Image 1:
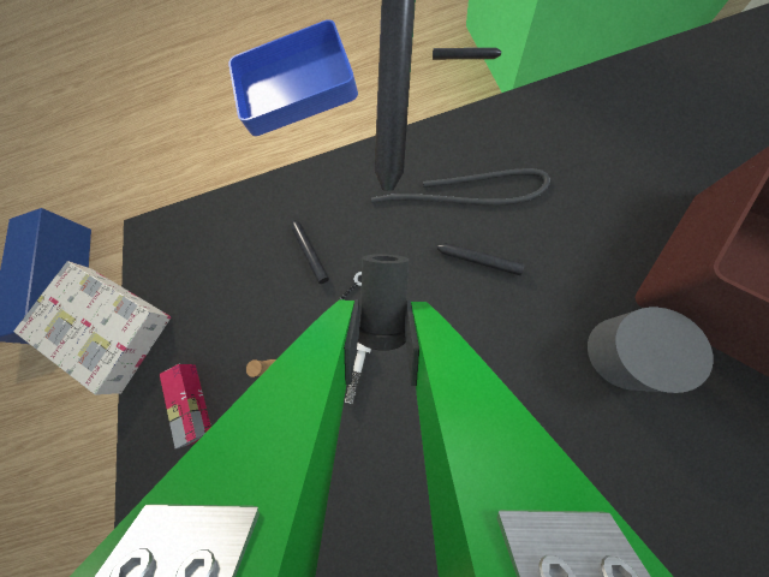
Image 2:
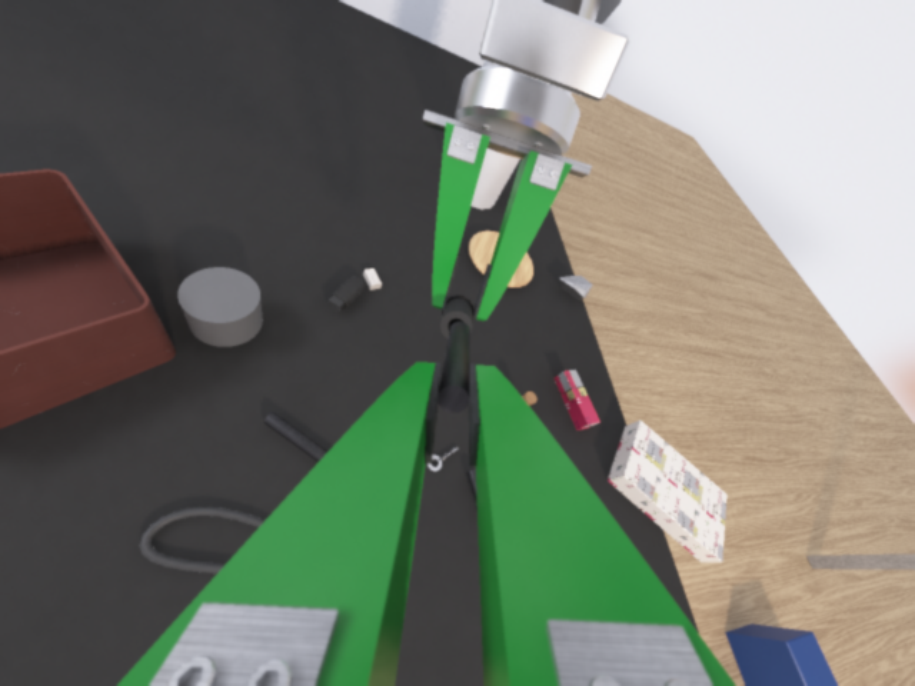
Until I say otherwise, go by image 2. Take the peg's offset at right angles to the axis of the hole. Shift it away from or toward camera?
Away
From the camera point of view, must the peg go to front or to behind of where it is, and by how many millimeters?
To behind, 9.6 mm
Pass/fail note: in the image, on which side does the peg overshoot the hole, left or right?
Right
